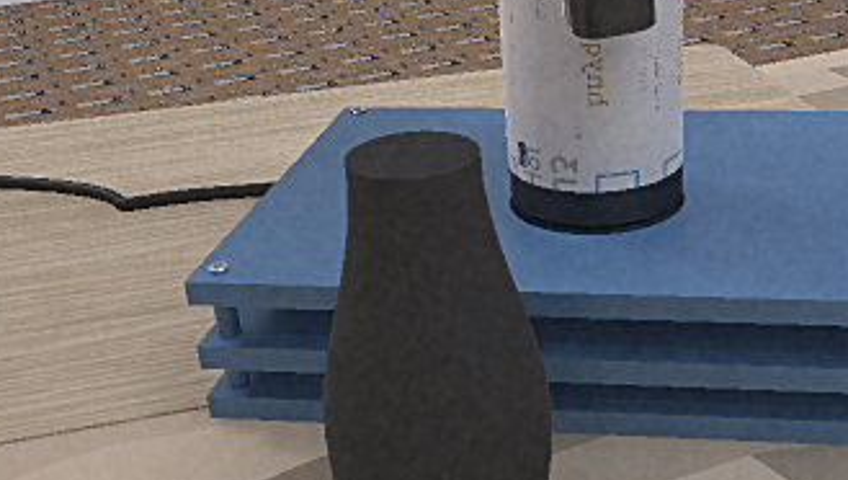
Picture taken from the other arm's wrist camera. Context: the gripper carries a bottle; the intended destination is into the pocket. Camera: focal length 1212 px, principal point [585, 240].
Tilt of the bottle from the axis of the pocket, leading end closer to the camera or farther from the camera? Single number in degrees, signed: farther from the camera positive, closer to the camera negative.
0
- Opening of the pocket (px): [597, 198]
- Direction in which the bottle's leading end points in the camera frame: [0.03, 0.90, 0.42]
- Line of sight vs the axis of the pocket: 67°
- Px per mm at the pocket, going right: 4.2
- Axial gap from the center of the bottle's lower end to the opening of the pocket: 0.1 mm
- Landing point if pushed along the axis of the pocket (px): [597, 198]
